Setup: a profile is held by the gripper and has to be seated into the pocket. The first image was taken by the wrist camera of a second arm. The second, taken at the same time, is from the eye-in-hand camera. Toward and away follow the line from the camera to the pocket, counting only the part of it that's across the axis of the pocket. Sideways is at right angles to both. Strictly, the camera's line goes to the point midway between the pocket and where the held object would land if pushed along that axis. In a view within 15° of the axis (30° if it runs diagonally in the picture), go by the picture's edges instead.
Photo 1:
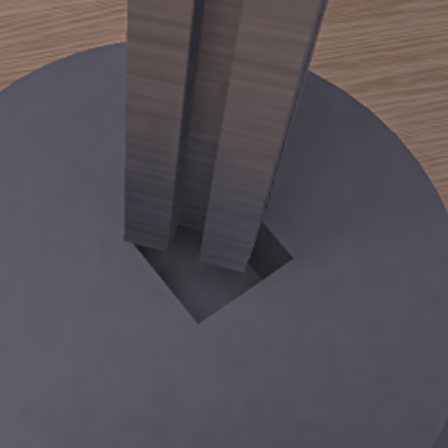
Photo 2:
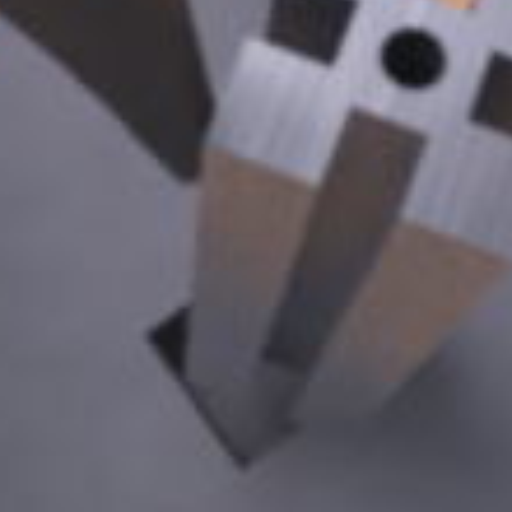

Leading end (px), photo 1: [201, 207]
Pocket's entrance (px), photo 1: [208, 245]
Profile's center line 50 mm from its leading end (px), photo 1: [229, 36]
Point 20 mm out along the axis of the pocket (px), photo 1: [226, 204]
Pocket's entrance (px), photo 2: [261, 353]
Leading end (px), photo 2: [295, 331]
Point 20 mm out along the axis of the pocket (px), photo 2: [251, 340]
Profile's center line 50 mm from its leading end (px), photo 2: [326, 260]
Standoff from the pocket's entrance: 7.2 mm
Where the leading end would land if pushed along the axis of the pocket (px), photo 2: [297, 336]
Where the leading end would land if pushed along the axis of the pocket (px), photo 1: [196, 222]
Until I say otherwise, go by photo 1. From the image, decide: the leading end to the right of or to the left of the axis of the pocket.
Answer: Left
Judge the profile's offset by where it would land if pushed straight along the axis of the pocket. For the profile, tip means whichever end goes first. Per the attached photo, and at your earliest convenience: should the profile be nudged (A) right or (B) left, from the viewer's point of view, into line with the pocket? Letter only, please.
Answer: A
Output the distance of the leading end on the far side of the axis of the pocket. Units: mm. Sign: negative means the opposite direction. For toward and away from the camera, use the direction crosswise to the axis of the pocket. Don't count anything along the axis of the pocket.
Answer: 5.0
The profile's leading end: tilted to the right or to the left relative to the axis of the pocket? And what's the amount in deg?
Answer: Right, 8°
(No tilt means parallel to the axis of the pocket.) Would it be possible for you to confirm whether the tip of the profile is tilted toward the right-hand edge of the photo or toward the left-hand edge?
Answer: It is tilted toward the right-hand edge.
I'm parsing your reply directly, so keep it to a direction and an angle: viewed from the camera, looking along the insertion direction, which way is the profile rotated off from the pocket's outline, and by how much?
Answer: counterclockwise 34°
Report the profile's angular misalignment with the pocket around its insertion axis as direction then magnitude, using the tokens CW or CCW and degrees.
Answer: CCW 34
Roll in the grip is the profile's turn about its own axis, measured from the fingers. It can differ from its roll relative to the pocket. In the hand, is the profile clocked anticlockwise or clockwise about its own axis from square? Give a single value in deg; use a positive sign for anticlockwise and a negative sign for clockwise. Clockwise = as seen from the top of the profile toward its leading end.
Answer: -20
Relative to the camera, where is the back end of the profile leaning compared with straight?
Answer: Away from the camera
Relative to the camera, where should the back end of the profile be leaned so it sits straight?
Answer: Toward the camera
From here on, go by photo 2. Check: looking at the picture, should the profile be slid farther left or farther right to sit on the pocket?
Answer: Farther left
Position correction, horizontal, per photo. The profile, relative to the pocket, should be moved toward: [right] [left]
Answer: Left
